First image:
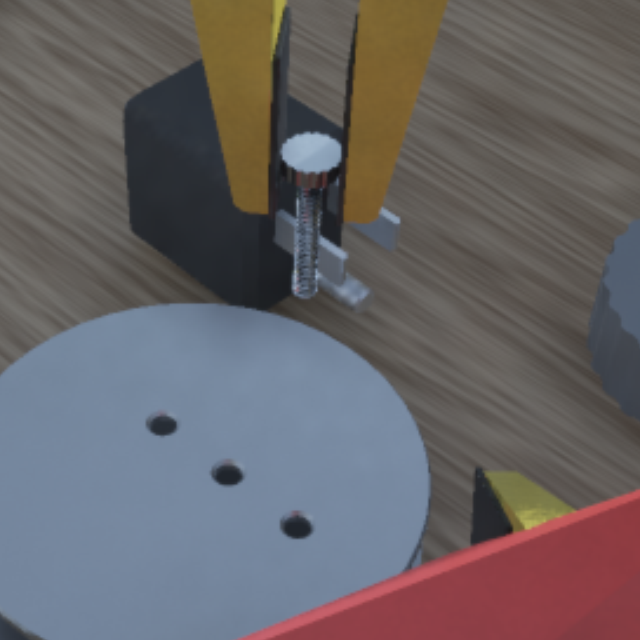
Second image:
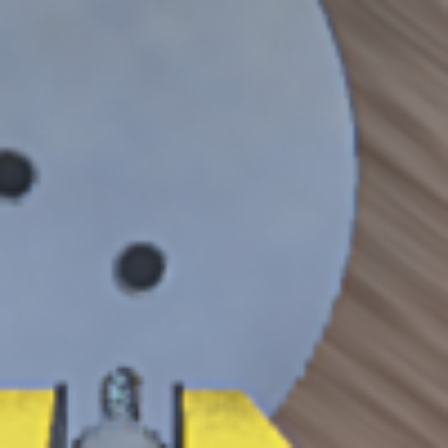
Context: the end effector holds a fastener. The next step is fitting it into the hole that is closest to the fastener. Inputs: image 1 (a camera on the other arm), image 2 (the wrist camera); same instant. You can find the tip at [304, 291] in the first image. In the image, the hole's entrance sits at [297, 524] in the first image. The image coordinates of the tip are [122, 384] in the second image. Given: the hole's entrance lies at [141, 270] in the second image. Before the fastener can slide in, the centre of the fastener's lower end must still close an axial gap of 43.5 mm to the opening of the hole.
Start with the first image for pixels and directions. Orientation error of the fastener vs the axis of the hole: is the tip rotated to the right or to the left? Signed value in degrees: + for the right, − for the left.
0

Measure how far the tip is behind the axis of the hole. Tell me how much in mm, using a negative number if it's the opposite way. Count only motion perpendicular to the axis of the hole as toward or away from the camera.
3.0

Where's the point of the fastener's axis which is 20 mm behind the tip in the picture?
[311, 160]

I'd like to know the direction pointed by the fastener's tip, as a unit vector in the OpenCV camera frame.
[0.00, 0.61, 0.79]

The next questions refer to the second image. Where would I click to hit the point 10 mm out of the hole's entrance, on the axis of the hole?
[140, 300]

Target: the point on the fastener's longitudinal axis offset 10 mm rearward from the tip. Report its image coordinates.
[120, 427]

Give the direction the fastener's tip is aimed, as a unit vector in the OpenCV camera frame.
[0.00, -0.33, 0.94]

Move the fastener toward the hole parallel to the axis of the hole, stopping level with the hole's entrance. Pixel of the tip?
[128, 238]

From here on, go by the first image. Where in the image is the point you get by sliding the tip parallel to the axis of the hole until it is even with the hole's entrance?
[292, 508]

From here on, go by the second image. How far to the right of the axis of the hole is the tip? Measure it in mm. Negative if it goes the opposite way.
-1.1
